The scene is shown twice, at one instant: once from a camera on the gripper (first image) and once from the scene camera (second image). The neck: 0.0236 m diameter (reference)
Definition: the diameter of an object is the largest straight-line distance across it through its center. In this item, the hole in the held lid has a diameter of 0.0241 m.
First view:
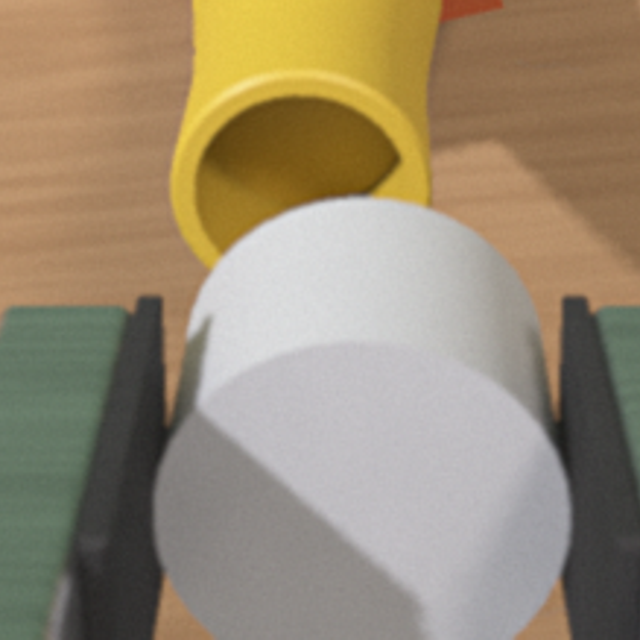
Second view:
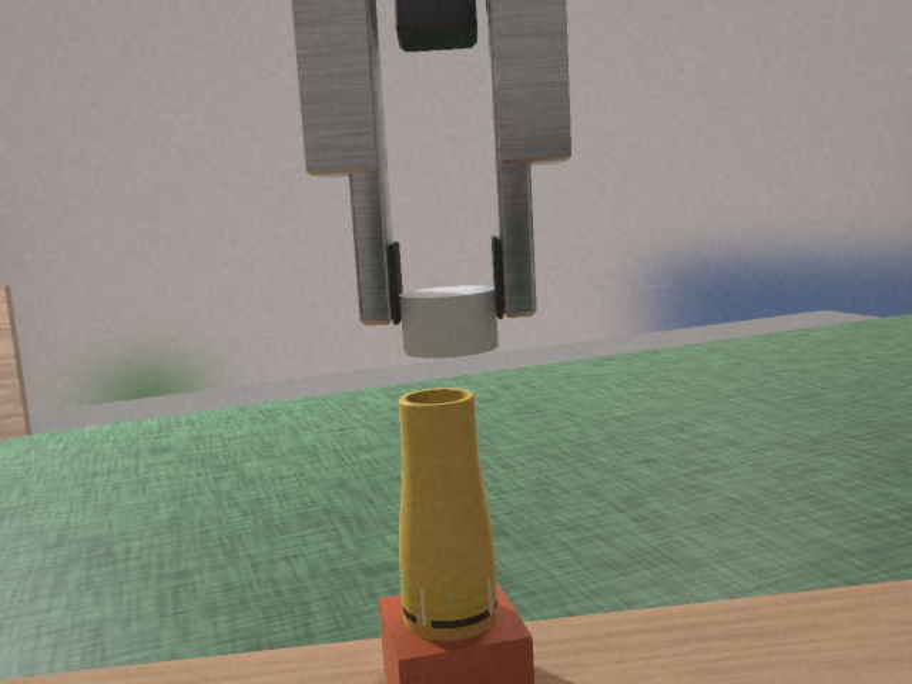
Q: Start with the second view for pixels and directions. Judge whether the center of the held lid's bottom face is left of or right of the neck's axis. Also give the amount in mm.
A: 5.5 mm right

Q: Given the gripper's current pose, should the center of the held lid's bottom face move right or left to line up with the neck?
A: Left

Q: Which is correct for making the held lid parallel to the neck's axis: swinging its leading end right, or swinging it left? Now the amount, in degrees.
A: 1° left

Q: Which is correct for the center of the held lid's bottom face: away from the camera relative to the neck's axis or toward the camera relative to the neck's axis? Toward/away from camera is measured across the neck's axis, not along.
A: Toward

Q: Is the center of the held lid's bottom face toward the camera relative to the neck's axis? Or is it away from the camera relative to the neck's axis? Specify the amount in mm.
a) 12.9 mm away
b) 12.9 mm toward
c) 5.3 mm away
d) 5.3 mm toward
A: d

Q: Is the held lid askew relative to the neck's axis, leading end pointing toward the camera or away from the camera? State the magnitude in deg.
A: 0°
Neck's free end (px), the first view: (301, 193)
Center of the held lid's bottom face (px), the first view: (364, 355)
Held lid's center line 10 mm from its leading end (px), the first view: (362, 444)
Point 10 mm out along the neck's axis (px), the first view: (296, 258)
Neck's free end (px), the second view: (436, 396)
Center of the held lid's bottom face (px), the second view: (451, 349)
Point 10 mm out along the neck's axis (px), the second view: (434, 364)
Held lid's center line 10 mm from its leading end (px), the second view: (448, 316)
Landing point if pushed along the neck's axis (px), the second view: (454, 399)
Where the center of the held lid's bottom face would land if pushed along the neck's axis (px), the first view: (365, 243)

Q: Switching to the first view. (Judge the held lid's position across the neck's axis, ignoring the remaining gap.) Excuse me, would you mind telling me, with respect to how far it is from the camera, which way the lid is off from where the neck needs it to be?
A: Too far from the camera

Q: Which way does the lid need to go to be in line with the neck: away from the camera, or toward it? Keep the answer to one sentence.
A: It needs to go toward the camera.
